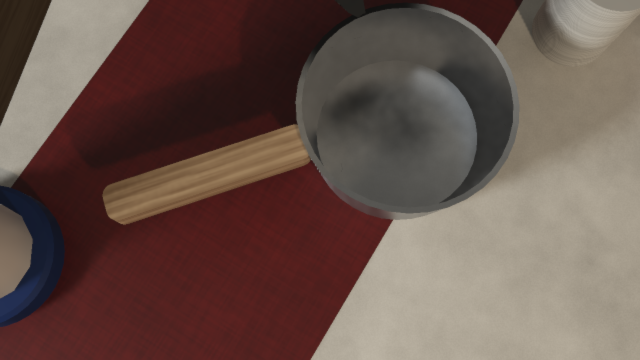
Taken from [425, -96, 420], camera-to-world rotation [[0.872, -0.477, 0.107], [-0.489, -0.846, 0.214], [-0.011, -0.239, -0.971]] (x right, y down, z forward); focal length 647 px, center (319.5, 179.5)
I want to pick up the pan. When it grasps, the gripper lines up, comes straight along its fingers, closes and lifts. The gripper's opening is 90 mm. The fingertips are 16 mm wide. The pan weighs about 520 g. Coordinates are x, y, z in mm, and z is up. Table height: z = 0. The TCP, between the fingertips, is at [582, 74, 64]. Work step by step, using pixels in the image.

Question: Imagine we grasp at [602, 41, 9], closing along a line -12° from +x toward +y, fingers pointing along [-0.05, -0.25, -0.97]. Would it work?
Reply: Open fingertips: [391, 50] and [513, 14]
Their height above the table: 9 mm
Way in: a finger hits the pan at [388, 4].
Answer: No
